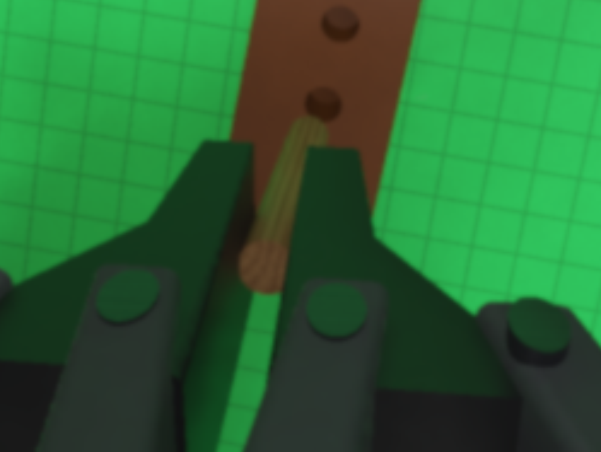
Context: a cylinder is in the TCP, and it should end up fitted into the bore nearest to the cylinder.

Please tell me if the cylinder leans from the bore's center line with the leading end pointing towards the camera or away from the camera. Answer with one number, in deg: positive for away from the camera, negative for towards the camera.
+2
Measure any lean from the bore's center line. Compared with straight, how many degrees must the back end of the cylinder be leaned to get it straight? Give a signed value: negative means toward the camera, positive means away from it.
+2°
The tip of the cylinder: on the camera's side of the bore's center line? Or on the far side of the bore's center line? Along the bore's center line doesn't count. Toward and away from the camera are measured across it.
camera's side
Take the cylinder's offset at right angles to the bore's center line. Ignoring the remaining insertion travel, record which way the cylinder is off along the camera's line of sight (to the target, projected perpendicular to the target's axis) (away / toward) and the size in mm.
Toward, 2 mm
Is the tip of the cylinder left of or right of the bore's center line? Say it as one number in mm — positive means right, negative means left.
-1
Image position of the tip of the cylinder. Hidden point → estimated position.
(308, 135)
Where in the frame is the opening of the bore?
(323, 104)
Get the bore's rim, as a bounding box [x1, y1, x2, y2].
[304, 86, 342, 122]
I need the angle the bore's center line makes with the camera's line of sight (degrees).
25°
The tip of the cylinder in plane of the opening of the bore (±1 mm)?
no
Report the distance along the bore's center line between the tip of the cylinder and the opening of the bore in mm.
16 mm
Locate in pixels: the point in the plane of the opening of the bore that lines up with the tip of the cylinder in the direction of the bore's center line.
(318, 91)
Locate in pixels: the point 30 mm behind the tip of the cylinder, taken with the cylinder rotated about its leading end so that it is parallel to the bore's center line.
(276, 272)
